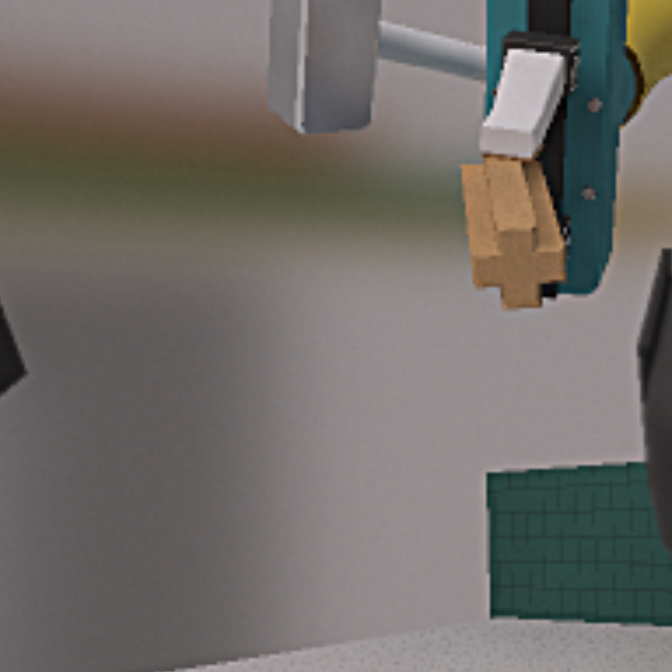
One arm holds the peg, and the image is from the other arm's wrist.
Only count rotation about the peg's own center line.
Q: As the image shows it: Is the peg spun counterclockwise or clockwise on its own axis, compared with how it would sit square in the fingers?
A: Counterclockwise

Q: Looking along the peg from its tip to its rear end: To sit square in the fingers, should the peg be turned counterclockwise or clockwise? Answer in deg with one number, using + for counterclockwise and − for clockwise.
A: -6

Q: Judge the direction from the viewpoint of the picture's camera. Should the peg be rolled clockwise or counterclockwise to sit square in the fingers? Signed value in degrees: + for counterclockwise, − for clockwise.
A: -6
